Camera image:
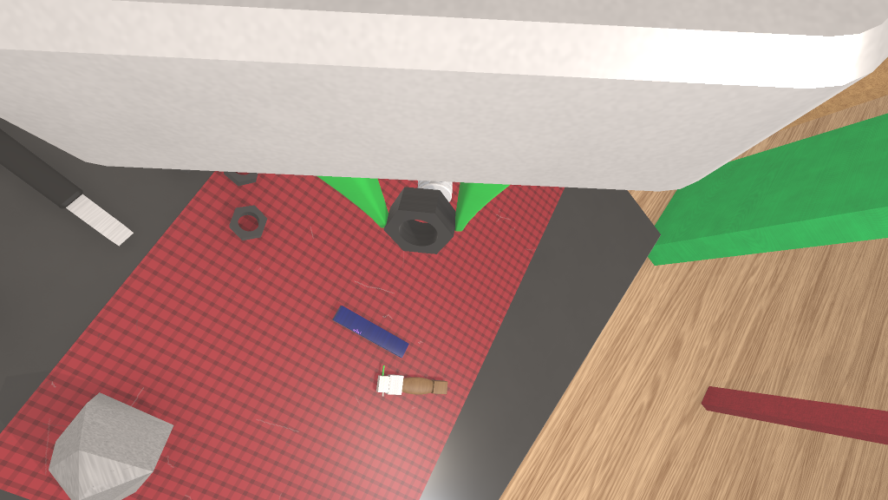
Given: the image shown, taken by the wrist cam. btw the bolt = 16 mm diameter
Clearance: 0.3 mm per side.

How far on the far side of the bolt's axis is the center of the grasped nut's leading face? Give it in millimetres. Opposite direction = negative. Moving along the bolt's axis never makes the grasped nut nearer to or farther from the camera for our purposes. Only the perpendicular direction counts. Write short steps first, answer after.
Leading end at (423, 209), bolt at (434, 196)
Gap along the axis ≈ 7.4 mm
Pushed straight on, it lands at (424, 196)
Its miss has a component of 1.0 px to the far side
Scale that way ≈ 1.51 px/mm
Offset = 1.0 / 1.51 = 0.7 mm
=> 0.7
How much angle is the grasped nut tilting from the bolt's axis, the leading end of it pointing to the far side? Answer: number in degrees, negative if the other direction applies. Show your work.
Leading end at (423, 209)
10 mm back along its center line: (419, 226)
If it were straight, that would be at (422, 228)
The difference has a component of 1.0 px to the near side
At about 1.45 px/mm, that's 1.0 / 1.45 = 0.7 mm
Its rear end leans asin(0.7 / 10) = 4° that way, so its leading end points to the far side
=> 4
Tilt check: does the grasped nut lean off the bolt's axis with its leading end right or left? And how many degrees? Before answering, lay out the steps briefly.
Leading end at (423, 209)
10 mm back along its center line: (419, 226)
If it were straight, that would be at (422, 228)
The difference has a component of 2.7 px left
At about 2.38 px/mm, that's 2.7 / 2.38 = 1.1 mm
Its rear end leans asin(1.1 / 10) = 6° that way, so its leading end points right
=> 6° right
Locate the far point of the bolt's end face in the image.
(433, 207)
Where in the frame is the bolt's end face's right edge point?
(450, 197)
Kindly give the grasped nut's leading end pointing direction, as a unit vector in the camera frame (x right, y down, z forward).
[0.14, -0.78, 0.61]
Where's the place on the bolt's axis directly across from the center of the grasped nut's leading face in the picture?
(433, 209)
